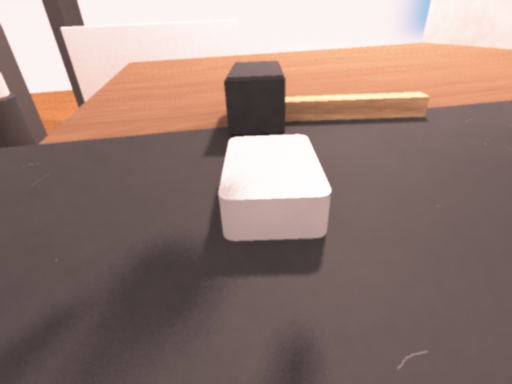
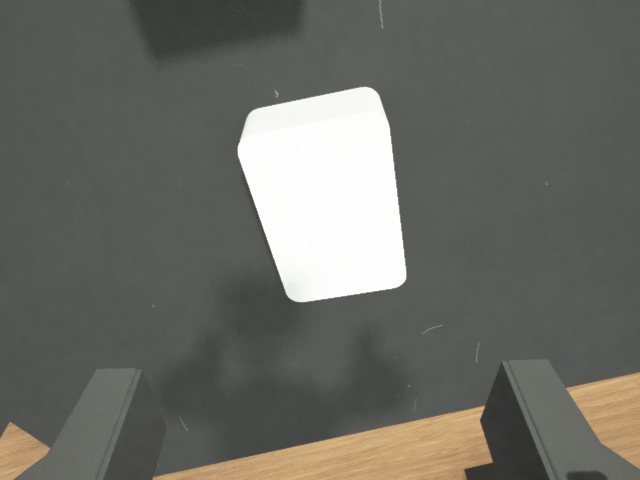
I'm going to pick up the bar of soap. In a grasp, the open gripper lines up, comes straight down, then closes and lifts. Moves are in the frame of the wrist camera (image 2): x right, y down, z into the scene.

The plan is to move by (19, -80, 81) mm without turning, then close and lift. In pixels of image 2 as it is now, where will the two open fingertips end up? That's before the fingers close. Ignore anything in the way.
(273, 135) and (460, 131)

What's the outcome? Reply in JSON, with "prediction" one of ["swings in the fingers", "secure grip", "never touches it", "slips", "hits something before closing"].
{"prediction": "hits something before closing"}
